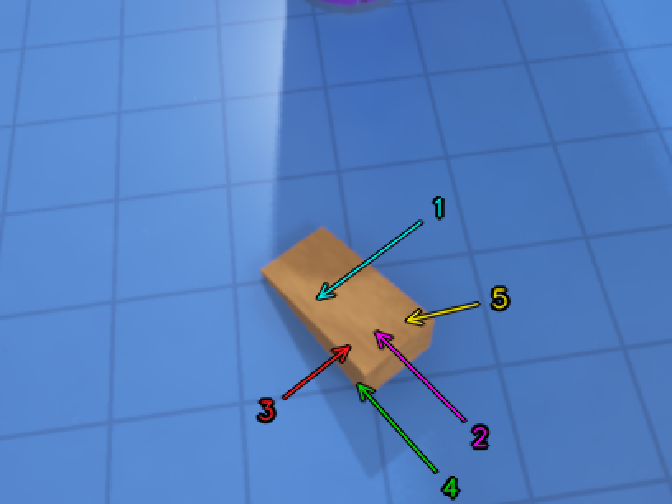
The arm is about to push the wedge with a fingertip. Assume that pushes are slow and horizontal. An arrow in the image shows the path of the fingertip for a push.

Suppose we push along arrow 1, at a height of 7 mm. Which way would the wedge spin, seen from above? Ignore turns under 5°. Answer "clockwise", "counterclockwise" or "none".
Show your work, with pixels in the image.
The push goes from (420, 222) to (319, 297).
In the image, it goes mostly left.
The center of mass is at (356, 315).
The push's line passes above the center of mass.
Pushing left, above the center of mass, turns it counterclockwise.
Answer: counterclockwise
